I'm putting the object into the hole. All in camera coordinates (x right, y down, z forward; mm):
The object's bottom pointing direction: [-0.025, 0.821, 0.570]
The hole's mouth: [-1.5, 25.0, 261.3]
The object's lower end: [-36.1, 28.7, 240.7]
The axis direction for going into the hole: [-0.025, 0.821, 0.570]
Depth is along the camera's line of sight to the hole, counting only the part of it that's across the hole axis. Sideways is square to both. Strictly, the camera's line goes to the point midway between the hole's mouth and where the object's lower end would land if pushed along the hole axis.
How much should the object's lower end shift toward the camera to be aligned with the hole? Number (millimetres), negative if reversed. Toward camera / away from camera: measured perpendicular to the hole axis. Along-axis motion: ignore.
-16
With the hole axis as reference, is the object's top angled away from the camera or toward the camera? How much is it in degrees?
0.0 degrees
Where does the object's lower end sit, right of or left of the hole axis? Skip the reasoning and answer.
Left
